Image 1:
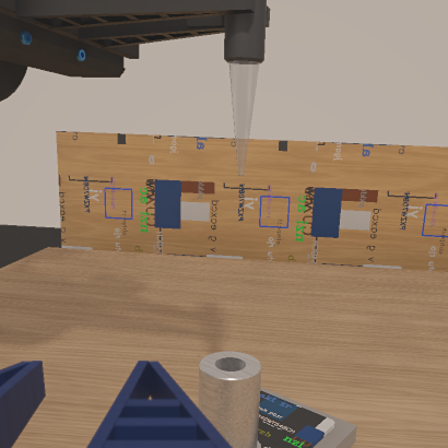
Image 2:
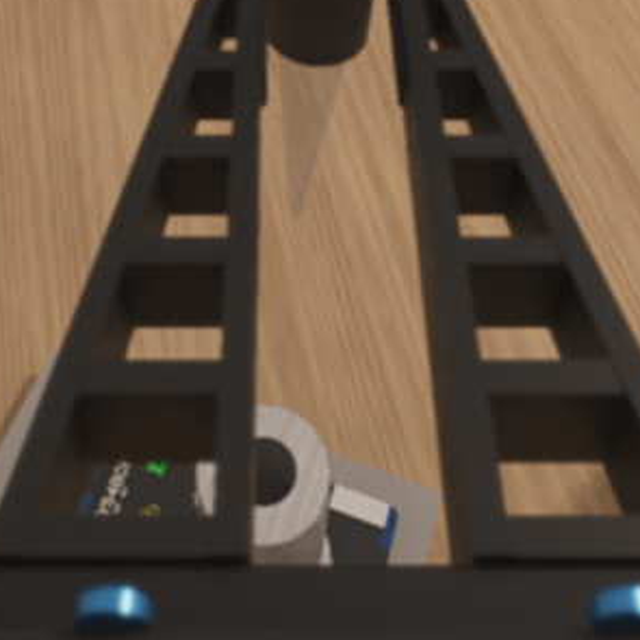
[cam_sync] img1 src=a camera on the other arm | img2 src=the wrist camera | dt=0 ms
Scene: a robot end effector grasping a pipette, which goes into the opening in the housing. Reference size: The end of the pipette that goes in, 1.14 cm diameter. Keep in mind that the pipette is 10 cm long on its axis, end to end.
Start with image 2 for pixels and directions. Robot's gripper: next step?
Shift the pipette 3.8 mm left and 2.9 mm to the near side. Then push it straight in.
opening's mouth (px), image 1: [230, 364]
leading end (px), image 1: [240, 175]
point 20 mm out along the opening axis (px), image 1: [232, 322]
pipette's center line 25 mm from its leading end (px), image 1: [242, 109]
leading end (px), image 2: [296, 211]
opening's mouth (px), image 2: [263, 470]
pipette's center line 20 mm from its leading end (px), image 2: [304, 131]
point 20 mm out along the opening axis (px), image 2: [265, 422]
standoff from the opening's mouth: 83.2 mm
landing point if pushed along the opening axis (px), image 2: [282, 457]
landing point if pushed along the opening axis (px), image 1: [233, 369]
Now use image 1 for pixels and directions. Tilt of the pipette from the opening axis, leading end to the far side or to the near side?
far side
